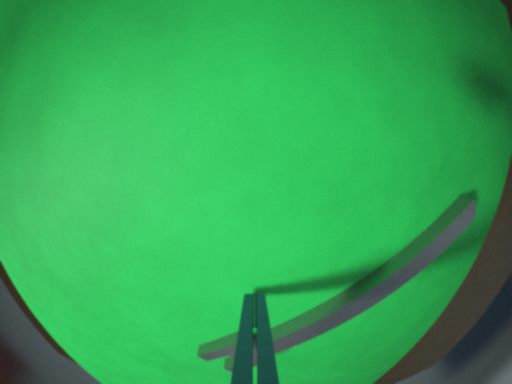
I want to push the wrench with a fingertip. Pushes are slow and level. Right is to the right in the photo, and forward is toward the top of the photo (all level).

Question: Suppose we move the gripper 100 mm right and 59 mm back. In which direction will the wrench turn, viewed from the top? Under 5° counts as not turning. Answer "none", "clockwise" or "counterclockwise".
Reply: counterclockwise

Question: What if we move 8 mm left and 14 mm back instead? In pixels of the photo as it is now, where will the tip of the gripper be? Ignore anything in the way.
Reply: (243, 307)

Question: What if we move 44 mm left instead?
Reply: (194, 293)

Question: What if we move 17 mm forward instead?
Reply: (254, 280)
